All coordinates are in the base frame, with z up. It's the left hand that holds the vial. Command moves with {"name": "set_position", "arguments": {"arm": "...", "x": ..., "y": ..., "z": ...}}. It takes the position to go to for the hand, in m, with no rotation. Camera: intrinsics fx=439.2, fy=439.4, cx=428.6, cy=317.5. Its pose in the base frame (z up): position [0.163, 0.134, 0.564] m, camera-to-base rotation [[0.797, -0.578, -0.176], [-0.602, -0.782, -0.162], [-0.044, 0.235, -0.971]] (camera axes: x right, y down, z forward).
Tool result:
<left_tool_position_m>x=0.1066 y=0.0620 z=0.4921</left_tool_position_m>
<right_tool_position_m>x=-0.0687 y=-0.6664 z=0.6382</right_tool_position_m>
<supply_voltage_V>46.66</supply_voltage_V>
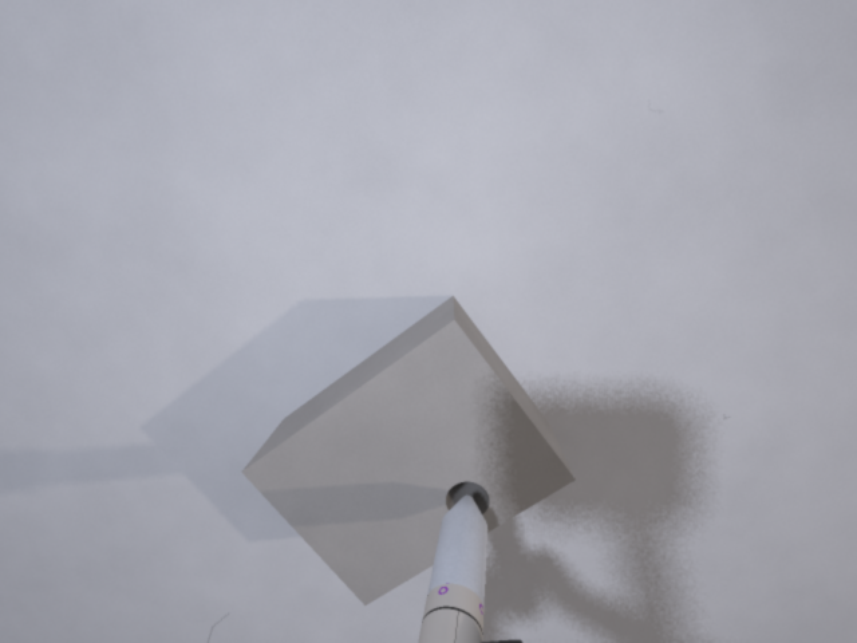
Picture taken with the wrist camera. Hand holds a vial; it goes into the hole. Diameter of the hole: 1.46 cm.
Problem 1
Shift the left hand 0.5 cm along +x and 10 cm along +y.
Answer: {"name": "set_position", "arguments": {"arm": "left", "x": 0.1116, "y": 0.1620, "z": 0.4921}}
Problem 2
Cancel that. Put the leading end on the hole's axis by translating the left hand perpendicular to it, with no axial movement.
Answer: {"name": "set_position", "arguments": {"arm": "left", "x": 0.1054, "y": 0.0603, "z": 0.4921}}
